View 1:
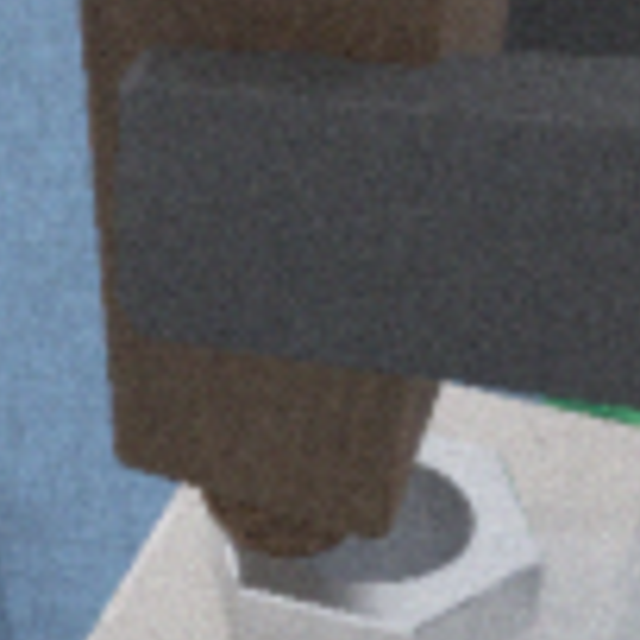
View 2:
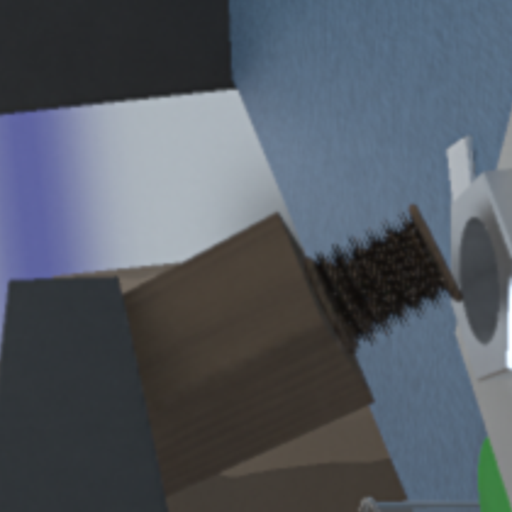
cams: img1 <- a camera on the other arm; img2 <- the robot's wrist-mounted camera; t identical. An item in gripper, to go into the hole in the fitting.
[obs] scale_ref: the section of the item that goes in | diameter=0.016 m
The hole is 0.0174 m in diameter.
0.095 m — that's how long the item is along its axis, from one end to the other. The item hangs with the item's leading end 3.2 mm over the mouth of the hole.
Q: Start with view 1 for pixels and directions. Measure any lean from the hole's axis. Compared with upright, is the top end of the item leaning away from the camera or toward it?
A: toward

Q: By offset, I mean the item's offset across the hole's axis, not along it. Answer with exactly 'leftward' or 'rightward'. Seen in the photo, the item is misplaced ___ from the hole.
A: leftward

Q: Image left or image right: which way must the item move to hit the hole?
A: Image right

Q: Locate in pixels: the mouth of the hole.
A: (373, 516)

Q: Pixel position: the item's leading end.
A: (288, 477)

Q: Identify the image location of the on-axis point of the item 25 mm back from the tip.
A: (293, 330)

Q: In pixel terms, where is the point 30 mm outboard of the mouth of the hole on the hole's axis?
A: (395, 215)

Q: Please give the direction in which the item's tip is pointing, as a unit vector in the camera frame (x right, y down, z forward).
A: [0.06, 0.38, 0.92]

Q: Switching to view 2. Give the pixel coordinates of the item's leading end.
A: (439, 251)

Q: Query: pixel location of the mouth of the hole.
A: (478, 280)

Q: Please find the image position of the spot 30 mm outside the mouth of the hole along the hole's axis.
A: (256, 304)

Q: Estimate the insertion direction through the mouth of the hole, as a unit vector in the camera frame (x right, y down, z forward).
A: [0.99, -0.11, -0.01]

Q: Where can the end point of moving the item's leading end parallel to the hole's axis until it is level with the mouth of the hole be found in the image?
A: (462, 248)

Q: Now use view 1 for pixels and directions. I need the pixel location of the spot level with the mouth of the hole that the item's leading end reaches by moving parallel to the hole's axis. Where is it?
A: (287, 506)
